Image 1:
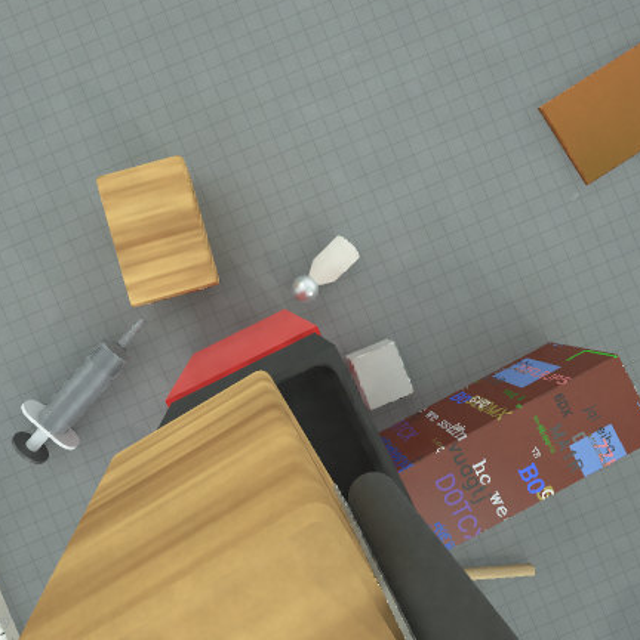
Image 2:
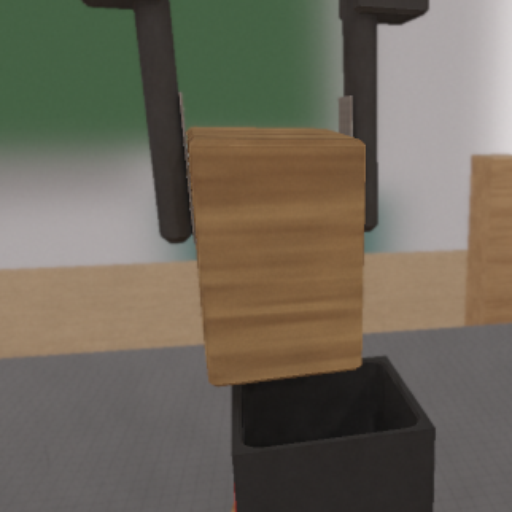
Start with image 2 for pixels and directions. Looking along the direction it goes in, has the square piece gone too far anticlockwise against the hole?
Yes
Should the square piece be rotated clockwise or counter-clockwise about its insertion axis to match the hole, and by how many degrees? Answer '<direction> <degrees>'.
clockwise 4.3
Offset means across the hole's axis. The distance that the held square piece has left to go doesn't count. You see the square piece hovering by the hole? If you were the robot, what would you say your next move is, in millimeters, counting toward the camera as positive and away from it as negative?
+8 mm
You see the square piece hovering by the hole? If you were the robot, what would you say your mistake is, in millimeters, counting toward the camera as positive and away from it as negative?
-8 mm
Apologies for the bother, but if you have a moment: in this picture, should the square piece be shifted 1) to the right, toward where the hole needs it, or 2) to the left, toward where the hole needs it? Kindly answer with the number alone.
1
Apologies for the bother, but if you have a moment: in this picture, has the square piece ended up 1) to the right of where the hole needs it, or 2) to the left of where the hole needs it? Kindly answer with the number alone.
2
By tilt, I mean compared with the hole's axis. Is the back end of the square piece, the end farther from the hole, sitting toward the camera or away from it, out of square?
Toward the camera
